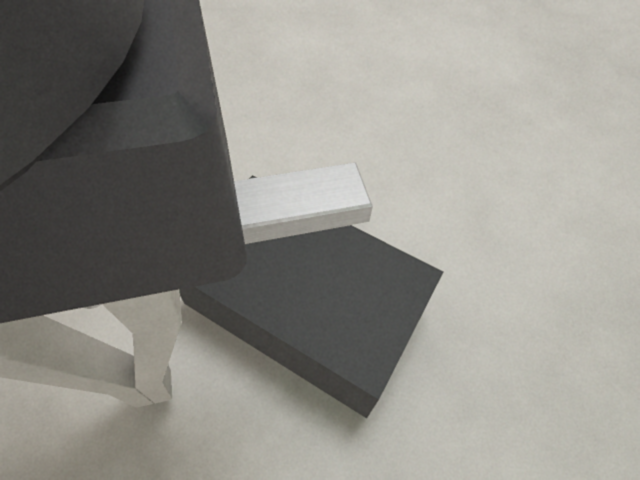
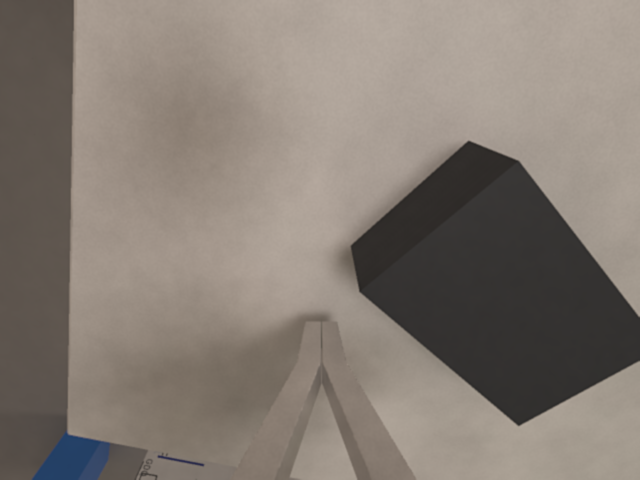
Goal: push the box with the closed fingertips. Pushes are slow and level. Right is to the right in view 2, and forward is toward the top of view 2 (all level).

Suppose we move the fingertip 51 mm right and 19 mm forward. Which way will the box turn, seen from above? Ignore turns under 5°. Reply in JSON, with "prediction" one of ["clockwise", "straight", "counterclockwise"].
{"prediction": "straight"}

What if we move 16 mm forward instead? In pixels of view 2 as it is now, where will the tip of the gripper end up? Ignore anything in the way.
[321, 299]
